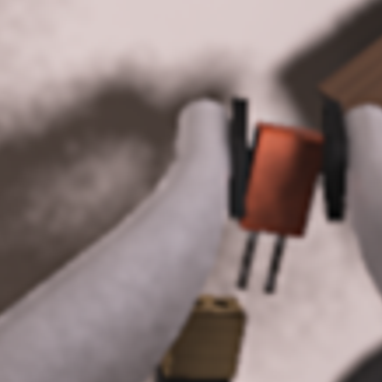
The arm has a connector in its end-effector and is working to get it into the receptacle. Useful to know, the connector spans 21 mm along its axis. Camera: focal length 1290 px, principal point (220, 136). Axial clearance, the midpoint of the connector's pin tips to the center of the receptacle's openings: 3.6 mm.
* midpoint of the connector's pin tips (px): (255, 290)
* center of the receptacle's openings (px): (208, 302)
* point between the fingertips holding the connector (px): (284, 135)
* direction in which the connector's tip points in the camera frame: [-0.20, 0.95, 0.23]
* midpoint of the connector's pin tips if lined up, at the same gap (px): (213, 276)
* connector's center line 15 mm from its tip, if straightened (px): (276, 174)
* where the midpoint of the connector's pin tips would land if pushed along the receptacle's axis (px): (250, 317)

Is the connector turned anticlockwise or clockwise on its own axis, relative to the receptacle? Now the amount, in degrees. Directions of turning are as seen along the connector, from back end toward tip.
Unclear from this view: probably between 29.0 deg clockwise and 12.0 deg anticlockwise. I'd look again from closer, or from another side.

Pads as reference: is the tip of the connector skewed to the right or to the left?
left

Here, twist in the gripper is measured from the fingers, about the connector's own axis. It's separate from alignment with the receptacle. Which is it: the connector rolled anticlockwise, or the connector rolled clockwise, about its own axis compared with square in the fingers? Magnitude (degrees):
Unclear from this view: somewhere between 19.0 deg clockwise and 22.0 deg anticlockwise. I'd look again from closer, or from another side.

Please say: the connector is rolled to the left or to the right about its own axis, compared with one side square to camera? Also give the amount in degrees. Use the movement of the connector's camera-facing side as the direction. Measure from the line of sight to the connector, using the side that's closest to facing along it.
Unclear from this view: somewhere between 4.0 deg left and 37.0 deg right. A closer look or another angle would help.

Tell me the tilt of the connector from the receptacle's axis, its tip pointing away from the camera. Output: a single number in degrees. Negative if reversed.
-2.3

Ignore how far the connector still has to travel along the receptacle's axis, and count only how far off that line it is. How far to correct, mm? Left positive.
5.4 mm

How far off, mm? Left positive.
-5.4 mm
